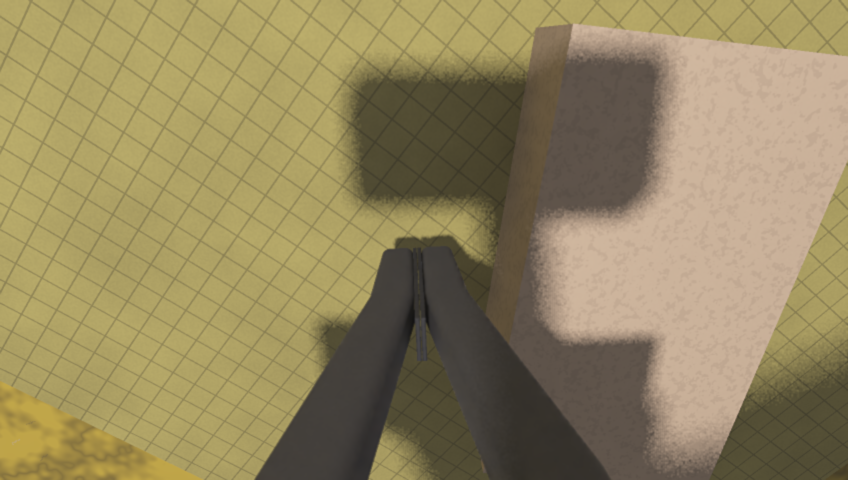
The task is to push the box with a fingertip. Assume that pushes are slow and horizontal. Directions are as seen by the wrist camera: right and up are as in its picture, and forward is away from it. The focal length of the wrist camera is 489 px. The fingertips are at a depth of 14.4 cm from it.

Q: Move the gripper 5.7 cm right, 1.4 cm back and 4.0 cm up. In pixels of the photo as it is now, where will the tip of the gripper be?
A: (630, 117)

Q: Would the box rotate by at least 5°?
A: Yes
